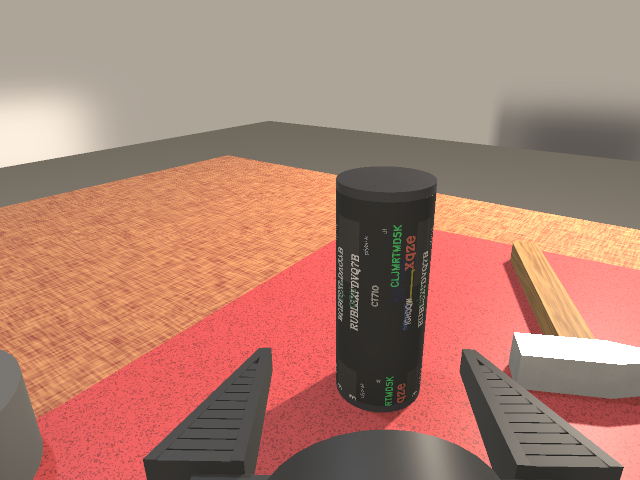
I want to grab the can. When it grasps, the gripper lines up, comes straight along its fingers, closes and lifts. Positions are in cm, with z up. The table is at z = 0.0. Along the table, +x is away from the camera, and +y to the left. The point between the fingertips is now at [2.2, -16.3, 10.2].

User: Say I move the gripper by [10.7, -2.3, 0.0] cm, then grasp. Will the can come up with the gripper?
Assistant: Yes.
